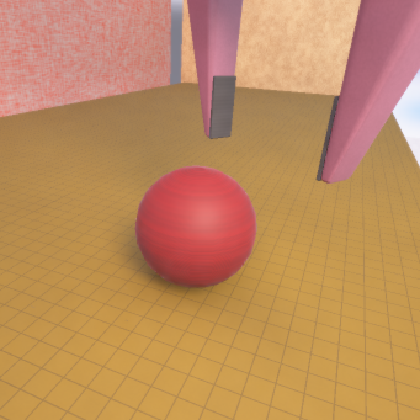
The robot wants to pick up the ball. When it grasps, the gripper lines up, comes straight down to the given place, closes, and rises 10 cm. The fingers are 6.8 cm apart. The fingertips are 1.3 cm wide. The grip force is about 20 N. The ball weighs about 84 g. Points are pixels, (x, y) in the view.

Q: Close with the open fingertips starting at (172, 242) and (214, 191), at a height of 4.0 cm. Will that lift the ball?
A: Yes
